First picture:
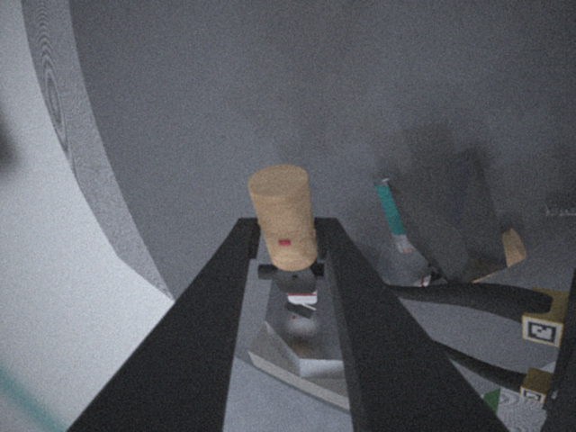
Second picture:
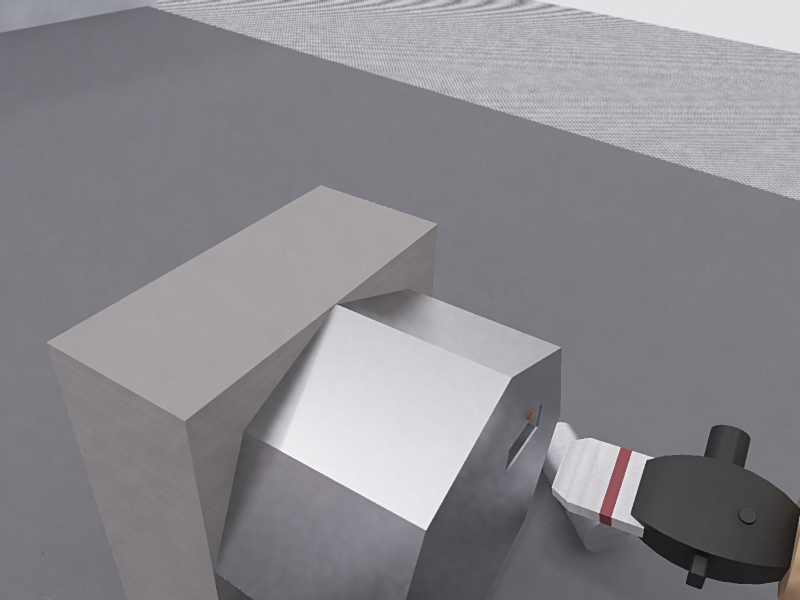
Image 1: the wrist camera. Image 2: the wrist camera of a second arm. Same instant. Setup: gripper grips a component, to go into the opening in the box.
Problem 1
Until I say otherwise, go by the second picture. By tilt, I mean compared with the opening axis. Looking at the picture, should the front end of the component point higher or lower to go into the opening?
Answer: higher
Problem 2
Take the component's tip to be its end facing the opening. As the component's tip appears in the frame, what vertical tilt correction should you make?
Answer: Tip tilted up
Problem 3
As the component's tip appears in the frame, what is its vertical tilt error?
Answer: Tip tilted down
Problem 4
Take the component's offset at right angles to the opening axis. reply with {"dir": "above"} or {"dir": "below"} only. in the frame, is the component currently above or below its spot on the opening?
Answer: {"dir": "below"}
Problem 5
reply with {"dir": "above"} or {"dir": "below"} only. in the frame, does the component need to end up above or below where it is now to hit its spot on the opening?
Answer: {"dir": "above"}
